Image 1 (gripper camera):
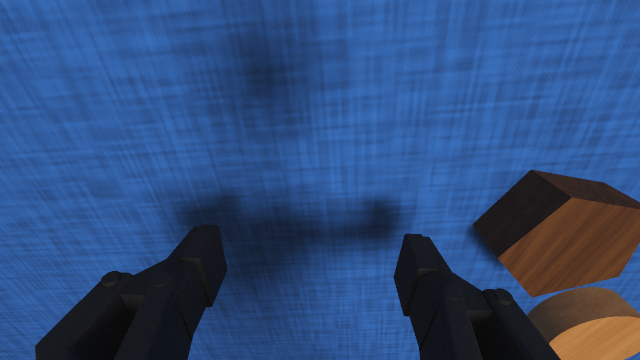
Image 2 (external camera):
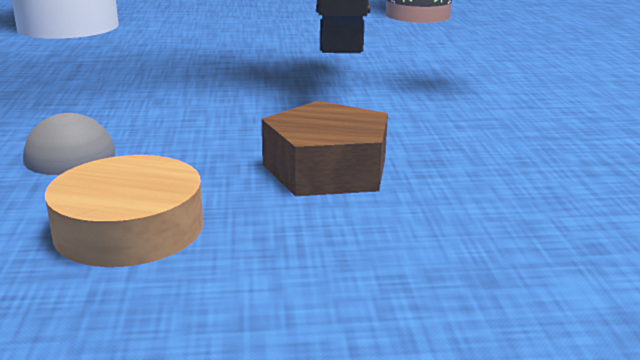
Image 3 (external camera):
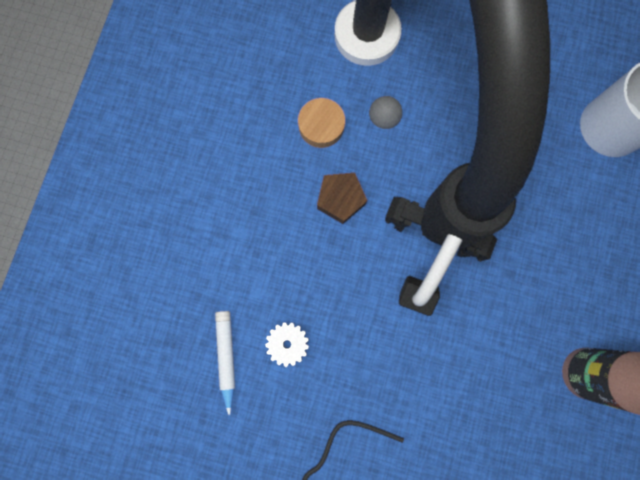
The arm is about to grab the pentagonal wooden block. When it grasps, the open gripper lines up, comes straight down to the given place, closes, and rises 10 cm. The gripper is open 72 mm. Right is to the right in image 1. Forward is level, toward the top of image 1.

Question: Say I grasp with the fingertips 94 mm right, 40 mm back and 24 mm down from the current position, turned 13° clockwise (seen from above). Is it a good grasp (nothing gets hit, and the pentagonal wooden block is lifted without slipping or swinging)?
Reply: No
